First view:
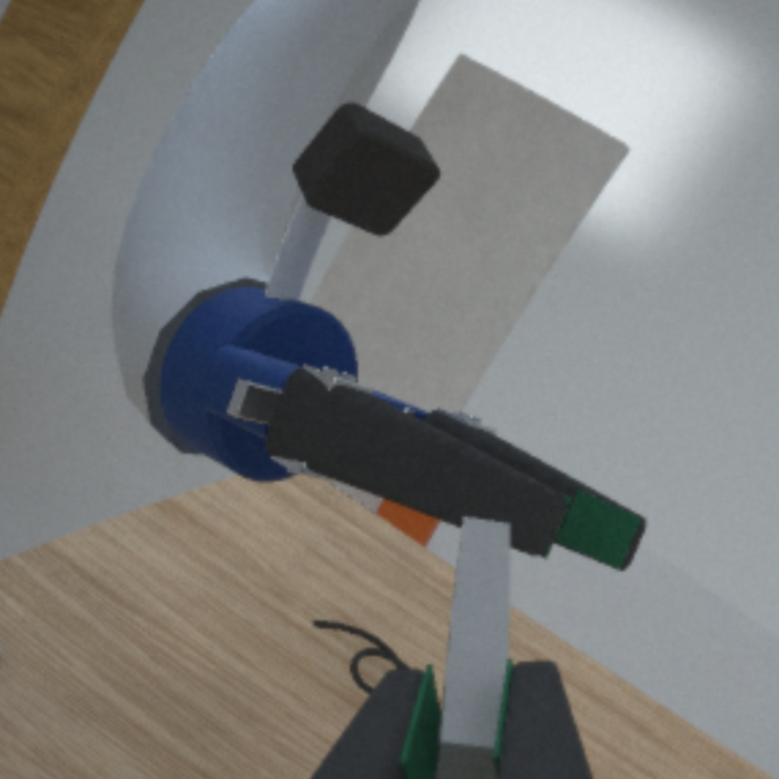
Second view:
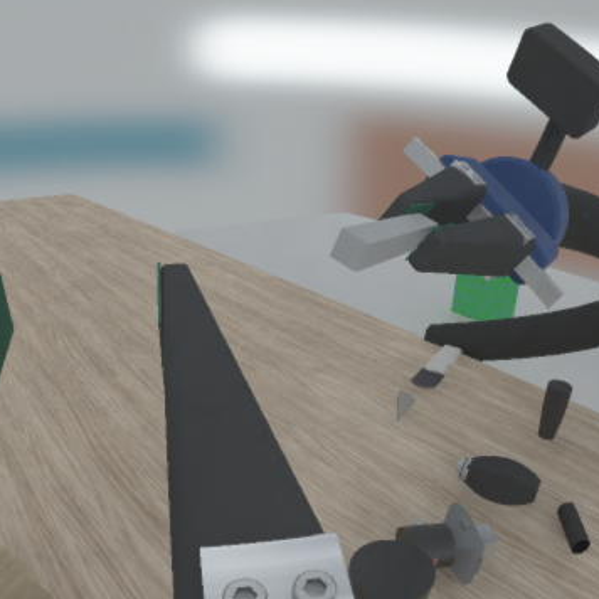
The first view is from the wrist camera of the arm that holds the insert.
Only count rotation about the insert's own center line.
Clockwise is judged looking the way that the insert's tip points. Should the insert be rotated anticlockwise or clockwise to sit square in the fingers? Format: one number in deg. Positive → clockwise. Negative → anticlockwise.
-16
